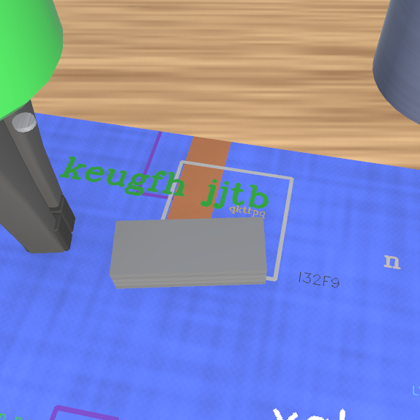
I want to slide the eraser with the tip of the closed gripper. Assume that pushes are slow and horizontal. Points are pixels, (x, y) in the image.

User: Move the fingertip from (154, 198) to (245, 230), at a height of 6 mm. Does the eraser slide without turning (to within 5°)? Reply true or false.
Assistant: false
